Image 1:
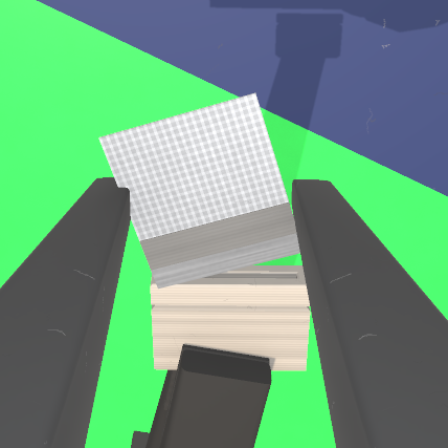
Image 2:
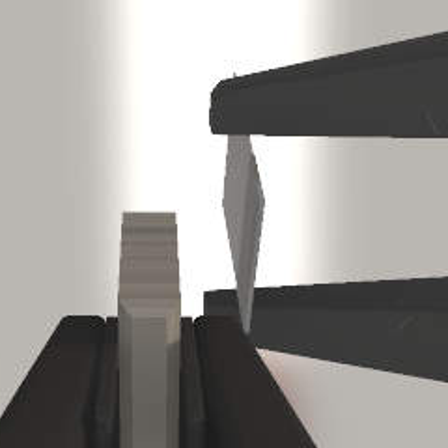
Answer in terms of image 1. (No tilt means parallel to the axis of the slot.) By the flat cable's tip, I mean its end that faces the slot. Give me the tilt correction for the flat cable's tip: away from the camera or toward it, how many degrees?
Away from the camera, 3.6°
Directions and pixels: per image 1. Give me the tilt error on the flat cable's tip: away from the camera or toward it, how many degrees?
Toward the camera, 3.6°
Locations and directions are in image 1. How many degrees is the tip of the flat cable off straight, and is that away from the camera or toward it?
3.6°, toward the camera
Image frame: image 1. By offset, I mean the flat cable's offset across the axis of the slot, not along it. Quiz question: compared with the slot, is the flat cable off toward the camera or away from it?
Toward it
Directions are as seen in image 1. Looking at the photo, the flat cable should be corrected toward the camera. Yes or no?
No
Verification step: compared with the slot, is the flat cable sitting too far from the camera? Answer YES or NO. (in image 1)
NO
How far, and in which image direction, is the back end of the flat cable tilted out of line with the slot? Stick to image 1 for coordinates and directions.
17.3° to the left
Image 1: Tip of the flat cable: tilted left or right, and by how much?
Right by 17.3°
